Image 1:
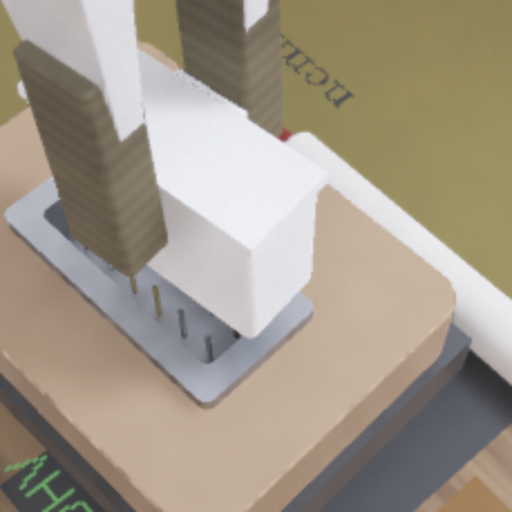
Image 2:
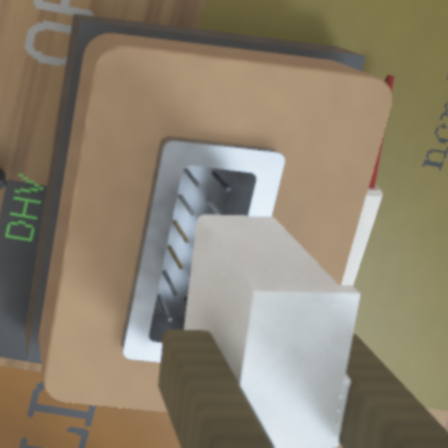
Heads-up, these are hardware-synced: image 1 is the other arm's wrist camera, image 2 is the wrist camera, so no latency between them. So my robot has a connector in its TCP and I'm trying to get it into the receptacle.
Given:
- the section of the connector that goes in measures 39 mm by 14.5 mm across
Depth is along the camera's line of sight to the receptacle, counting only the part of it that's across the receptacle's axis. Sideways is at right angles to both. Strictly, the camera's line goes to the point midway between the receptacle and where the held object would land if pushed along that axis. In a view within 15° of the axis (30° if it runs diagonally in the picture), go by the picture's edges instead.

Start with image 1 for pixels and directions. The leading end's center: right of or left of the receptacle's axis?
Right
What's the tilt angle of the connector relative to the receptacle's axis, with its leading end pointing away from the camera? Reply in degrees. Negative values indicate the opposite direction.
0
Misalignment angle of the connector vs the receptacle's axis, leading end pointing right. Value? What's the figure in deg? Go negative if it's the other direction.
0
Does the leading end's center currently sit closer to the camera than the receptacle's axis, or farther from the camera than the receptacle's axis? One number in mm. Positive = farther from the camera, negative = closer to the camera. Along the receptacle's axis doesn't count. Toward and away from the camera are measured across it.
-2.6
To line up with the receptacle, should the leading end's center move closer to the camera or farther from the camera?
Farther
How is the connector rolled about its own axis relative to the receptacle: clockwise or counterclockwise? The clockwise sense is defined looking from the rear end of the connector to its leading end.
Counterclockwise
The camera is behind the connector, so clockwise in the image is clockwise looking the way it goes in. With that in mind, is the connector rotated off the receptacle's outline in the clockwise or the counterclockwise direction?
It's rotated off in the counterclockwise direction.
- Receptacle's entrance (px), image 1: [155, 259]
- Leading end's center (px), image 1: [182, 235]
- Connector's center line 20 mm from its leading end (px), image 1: [171, 151]
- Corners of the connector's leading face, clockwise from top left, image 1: [55, 198], [120, 139], [315, 274], [251, 342]
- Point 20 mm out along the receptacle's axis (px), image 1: [141, 182]
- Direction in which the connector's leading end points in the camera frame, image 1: [-0.01, 0.49, 0.87]
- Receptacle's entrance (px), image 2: [201, 260]
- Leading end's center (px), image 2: [224, 310]
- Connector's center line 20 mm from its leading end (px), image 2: [272, 389]
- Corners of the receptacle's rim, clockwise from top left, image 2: [183, 164], [258, 173], [217, 348], [147, 341]
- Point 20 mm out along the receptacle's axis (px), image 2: [240, 323]
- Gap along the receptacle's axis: 9.2 mm
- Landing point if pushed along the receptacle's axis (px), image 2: [207, 282]
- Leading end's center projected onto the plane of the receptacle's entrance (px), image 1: [186, 268]
